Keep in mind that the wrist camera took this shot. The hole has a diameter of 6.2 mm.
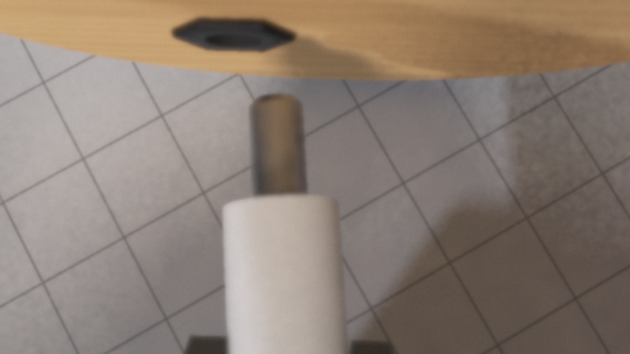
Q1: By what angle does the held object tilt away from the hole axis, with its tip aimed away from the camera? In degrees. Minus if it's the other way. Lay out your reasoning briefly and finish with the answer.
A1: If it were straight, the held object would be seen about 79° from end-on
It's seen about 76° from end-on
Its tail end leans 79 - 76 = 3° closer to the camera, so its tip points farther from the camera
Answer: 3
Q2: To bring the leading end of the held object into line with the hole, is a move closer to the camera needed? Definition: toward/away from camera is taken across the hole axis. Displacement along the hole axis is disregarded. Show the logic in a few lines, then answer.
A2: Tip at [275, 98], hole at [233, 40]
Gap along the axis ≈ 6.9 mm
Pushed straight in, it lands at [277, 33]
Its miss has a component of 8.9 px closer to the camera
Scale that way ≈ 2.18 px/mm
Offset = 8.9 / 2.18 = 4.1 mm
Answer: no
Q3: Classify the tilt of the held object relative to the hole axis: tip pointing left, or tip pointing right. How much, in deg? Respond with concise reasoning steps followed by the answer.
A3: Tip at [275, 98]
20 mm back along its center line: [285, 298]
If it were straight, that would be at [268, 299]
The difference has a component of 16.4 px right
At about 10.23 px/mm, that's 16.4 / 10.23 = 1.6 mm
Its tail end leans asin(1.6 / 20) = 5° that way, so its tip points left
Answer: 5 degrees left
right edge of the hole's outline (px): [262, 41]
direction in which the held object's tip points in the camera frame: [-0.05, -0.94, 0.33]
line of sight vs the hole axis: 77 degrees
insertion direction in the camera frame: [0.03, -0.96, 0.27]
